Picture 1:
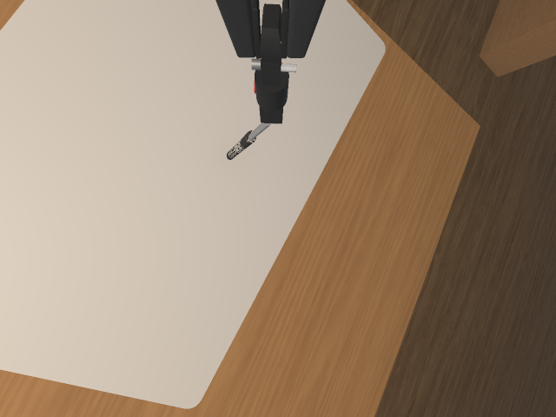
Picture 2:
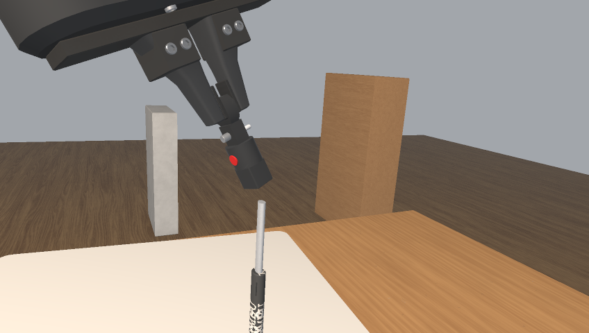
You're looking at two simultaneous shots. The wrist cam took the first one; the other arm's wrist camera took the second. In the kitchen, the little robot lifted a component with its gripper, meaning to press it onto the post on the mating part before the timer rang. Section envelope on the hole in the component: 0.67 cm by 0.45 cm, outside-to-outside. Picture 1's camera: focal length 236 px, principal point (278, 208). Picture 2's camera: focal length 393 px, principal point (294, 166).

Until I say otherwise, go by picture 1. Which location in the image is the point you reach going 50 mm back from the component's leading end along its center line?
(271, 16)
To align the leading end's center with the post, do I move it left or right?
Right
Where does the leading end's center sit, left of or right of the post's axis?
Left
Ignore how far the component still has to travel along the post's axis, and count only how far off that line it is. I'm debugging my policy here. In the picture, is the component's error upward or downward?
Upward
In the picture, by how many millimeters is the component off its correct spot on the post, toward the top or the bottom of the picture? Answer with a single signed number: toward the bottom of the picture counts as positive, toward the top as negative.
-1.1 mm
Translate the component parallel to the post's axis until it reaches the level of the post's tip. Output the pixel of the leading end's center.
(265, 118)
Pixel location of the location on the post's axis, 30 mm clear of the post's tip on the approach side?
(290, 102)
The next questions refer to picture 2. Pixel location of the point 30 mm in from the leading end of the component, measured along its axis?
(234, 133)
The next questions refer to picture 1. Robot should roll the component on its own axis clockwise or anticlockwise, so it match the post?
clockwise
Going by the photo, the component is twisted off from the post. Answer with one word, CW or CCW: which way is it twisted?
CCW
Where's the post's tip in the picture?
(269, 120)
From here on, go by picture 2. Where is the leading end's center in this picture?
(258, 183)
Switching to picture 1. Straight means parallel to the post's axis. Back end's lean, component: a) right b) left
b
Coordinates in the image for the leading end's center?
(272, 112)
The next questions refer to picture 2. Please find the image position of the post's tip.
(261, 201)
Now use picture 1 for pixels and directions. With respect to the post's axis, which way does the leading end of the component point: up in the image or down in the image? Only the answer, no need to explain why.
Down
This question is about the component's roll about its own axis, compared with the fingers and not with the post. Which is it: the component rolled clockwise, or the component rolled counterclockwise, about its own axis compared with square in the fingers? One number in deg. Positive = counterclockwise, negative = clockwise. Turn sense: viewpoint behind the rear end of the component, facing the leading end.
-3.5
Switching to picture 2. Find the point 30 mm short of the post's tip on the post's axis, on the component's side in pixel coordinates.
(264, 148)
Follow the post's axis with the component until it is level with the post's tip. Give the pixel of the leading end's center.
(257, 202)
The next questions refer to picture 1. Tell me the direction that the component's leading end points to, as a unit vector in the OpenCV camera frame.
[-0.02, 0.24, 0.97]
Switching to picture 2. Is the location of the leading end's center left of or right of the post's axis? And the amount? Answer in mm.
Left, 2.3 mm
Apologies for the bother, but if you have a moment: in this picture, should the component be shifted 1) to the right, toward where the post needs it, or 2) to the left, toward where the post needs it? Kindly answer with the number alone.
1
